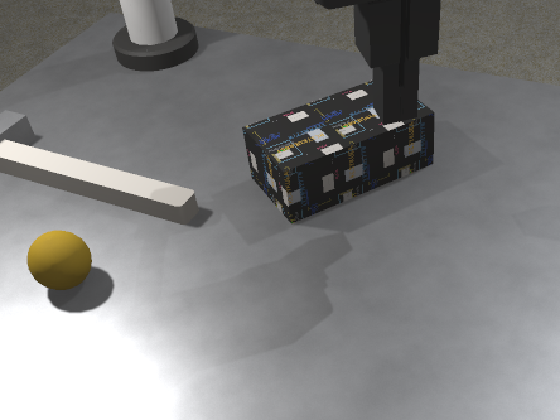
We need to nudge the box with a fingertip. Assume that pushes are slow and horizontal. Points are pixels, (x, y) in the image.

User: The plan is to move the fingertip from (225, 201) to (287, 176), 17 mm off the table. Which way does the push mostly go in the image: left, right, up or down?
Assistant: right

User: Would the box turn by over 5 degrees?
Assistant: No.
